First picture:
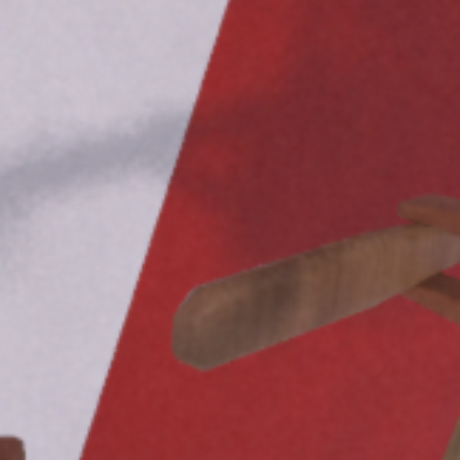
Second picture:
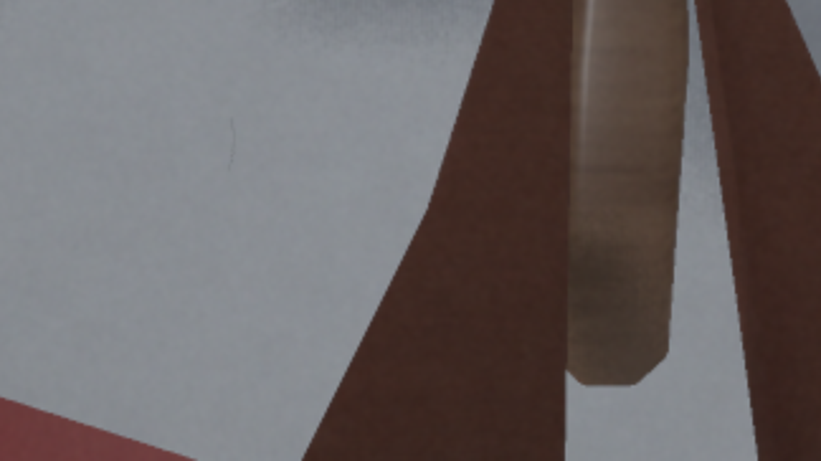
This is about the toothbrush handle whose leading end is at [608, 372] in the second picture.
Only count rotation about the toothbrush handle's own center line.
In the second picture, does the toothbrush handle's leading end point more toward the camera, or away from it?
Away
